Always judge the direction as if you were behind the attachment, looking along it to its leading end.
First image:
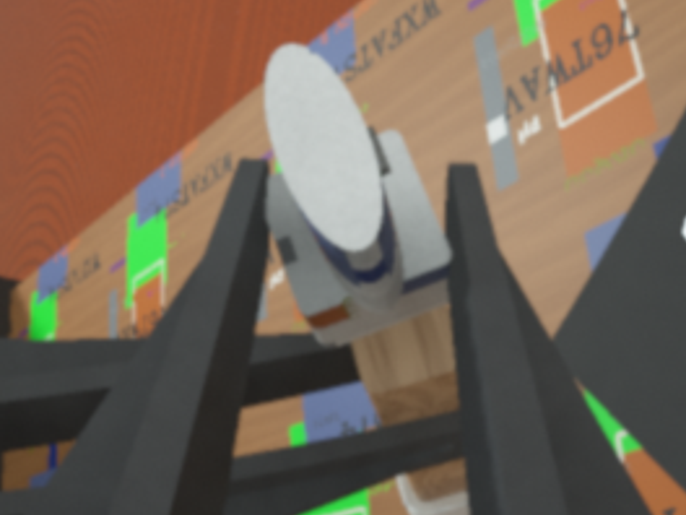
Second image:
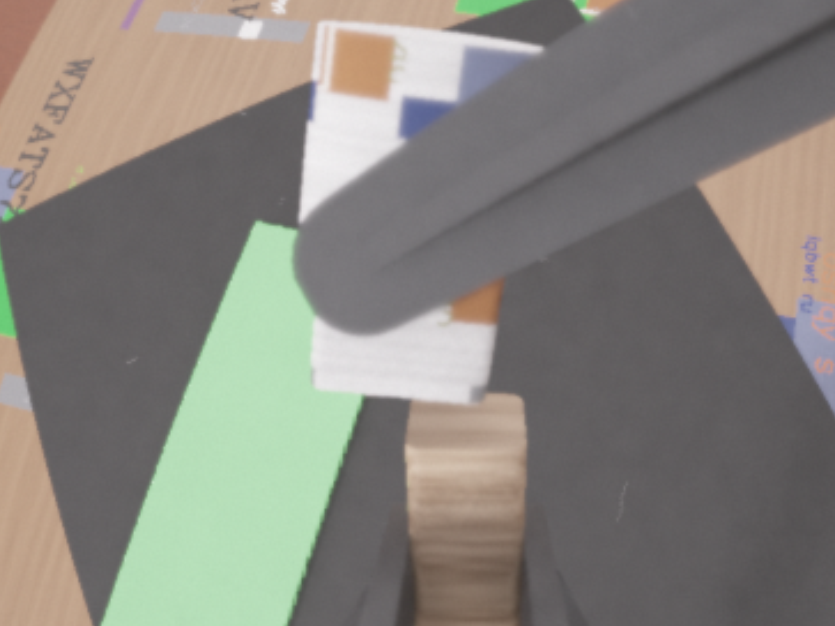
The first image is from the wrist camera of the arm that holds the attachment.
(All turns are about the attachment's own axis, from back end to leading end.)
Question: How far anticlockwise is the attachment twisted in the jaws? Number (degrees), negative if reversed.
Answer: 21.1
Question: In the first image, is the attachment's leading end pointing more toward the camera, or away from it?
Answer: Away
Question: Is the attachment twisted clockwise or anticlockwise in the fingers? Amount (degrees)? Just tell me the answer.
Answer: 21.1° anticlockwise
